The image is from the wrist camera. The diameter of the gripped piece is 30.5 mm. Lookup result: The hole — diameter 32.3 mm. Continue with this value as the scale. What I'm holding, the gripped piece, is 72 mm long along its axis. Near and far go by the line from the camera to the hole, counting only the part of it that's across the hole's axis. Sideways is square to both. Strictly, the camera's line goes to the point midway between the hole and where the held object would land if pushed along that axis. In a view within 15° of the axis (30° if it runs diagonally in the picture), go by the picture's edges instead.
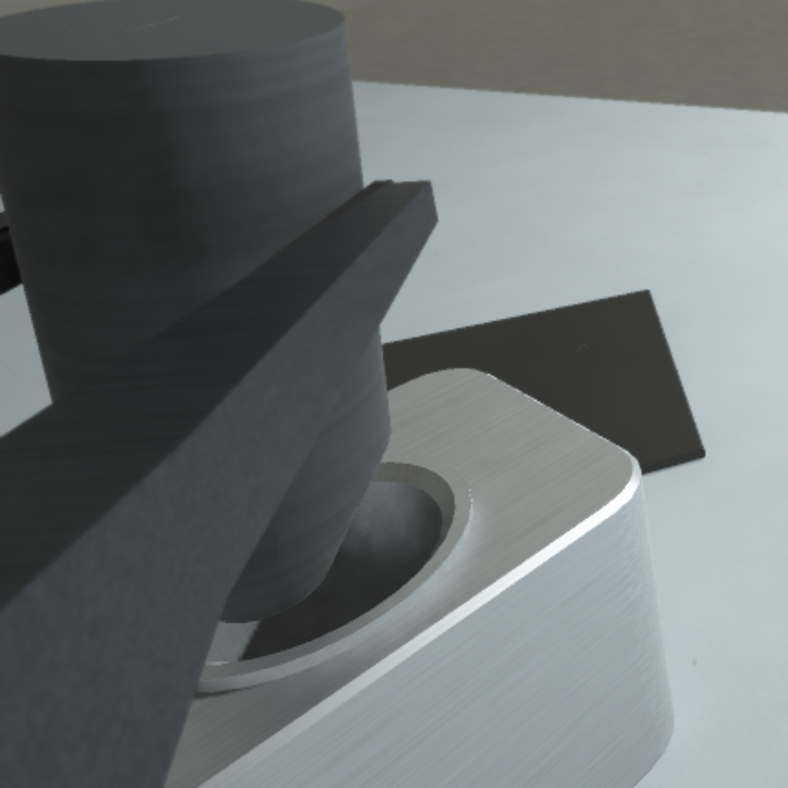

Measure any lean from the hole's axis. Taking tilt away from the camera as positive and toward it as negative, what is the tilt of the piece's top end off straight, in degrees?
-5°

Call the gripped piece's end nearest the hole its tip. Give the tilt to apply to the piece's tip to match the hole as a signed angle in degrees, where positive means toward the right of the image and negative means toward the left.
+4°

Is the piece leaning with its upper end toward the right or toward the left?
Its upper end is leaning toward the right.

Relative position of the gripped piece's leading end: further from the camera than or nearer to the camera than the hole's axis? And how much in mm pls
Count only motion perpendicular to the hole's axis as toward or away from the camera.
6.0 mm nearer

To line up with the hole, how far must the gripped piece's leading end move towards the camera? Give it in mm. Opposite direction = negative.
-6.0
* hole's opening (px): (308, 548)
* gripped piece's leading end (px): (268, 579)
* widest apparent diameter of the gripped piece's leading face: 136 px
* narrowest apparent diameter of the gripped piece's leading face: 68 px
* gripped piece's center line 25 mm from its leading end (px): (239, 411)
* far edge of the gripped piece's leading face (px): (260, 547)
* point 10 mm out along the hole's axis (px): (291, 487)
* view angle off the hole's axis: 56°
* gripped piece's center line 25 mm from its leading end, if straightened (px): (218, 409)
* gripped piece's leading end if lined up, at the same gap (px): (304, 535)
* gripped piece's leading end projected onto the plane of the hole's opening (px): (272, 593)
